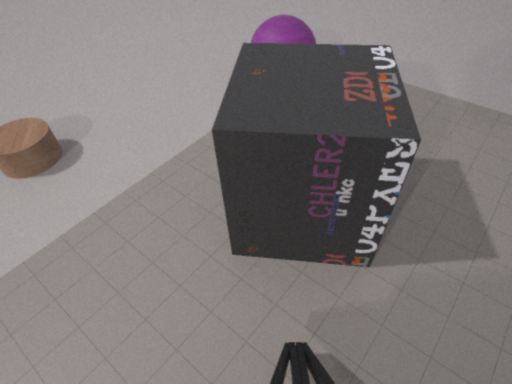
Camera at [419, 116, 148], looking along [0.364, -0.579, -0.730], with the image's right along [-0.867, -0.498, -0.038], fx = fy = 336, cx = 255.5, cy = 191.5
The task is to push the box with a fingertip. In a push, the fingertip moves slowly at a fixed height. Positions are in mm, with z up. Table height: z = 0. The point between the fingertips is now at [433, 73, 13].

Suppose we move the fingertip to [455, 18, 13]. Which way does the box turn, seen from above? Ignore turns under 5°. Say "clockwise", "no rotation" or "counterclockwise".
no rotation

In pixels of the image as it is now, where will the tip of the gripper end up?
[301, 225]

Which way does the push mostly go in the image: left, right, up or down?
up

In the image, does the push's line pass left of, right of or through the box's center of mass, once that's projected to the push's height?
Through it
